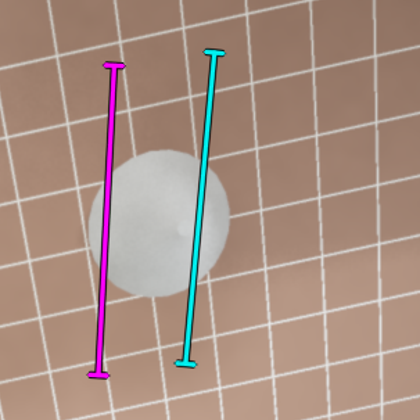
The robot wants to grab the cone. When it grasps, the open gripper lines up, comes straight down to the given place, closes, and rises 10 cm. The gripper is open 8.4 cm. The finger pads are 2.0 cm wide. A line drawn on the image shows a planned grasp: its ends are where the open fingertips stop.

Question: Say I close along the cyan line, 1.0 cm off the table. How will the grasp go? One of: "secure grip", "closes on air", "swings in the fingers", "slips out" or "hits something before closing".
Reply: slips out
